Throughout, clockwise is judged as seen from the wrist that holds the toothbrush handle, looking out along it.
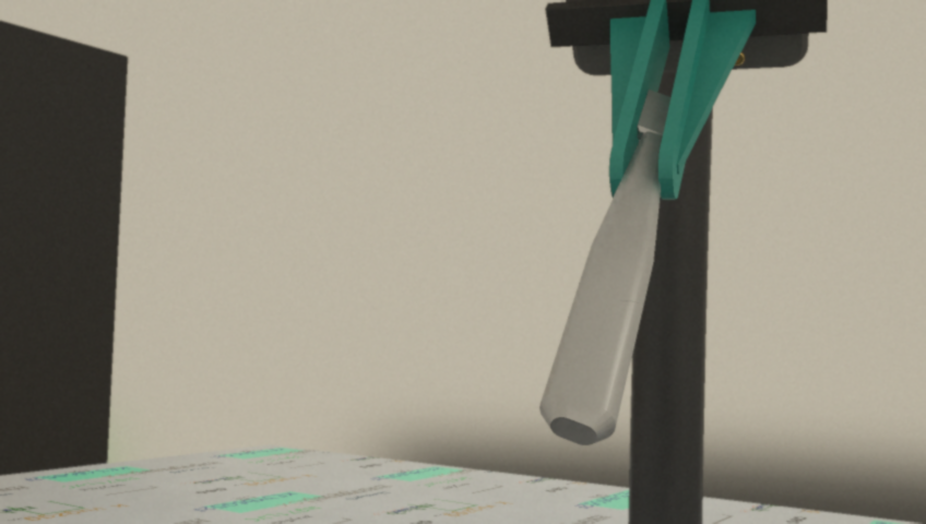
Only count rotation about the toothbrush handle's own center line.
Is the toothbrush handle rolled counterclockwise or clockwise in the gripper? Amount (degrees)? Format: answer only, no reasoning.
counterclockwise, 24 degrees
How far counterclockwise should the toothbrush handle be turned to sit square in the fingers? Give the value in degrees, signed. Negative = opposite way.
-24
